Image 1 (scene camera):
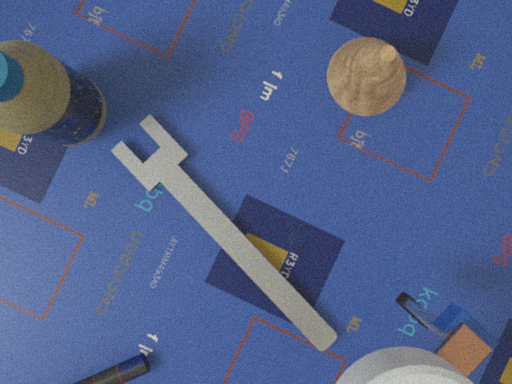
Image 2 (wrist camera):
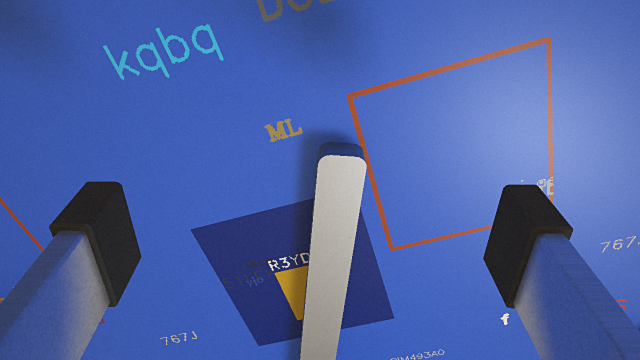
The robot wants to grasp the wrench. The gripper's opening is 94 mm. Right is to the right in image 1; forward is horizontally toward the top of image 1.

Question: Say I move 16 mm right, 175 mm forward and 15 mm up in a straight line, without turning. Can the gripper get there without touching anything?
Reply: Yes
